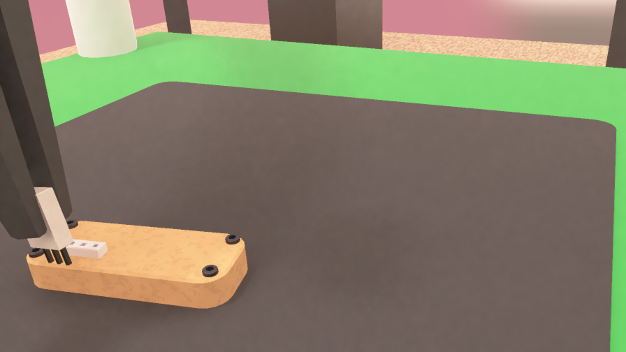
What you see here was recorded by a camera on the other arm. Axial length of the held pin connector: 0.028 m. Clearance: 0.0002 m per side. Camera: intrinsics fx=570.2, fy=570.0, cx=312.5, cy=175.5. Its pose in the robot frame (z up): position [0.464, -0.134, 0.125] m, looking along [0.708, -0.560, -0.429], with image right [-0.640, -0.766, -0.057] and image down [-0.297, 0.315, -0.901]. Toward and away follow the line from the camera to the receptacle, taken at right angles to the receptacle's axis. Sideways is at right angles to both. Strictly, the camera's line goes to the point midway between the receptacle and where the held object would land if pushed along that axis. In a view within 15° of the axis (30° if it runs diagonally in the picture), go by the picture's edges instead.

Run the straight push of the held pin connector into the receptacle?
No. Swing the held pin connector's tail end 5.5° to the right and 8.8° toward the viewer, pivoting on its tip. Twist it 14.6° anticlockwise, as seen from its tail end. Shift the held pin connector 9 mm to the right and 11 mm away from the viewer. Then slide it straight in.
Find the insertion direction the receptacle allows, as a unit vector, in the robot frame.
[0.00, 0.00, -1.00]
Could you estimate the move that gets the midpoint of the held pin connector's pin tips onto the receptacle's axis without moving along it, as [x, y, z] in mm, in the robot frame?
[9.1, -11.1, 0.0]
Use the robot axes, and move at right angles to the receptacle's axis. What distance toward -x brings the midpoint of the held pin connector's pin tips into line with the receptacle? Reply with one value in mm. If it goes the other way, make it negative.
-9
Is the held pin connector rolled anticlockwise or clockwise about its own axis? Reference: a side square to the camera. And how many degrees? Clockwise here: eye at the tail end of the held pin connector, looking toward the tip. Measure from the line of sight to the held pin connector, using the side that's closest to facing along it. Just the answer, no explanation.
anticlockwise, 29.0°
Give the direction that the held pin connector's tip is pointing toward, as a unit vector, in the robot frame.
[-0.17, -0.06, -0.98]
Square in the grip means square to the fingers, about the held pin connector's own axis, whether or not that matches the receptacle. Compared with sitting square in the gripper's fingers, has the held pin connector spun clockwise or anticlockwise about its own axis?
clockwise
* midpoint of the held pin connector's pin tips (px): (60, 263)
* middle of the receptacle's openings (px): (83, 243)
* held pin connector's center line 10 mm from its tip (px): (49, 238)
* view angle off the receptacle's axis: 61.7°
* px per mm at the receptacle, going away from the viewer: 1.3
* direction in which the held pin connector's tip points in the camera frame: [0.21, 0.92, 0.34]
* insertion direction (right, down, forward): [0.06, 0.90, 0.43]
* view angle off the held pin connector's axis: 69.6°
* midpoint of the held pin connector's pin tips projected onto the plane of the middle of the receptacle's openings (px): (61, 265)
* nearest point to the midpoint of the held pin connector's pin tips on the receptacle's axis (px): (82, 241)
